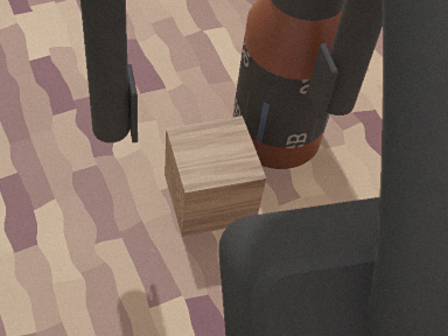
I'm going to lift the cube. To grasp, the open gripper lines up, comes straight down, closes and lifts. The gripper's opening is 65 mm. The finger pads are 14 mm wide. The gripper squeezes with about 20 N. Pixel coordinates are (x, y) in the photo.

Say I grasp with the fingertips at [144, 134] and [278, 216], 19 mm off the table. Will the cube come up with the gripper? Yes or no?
Yes
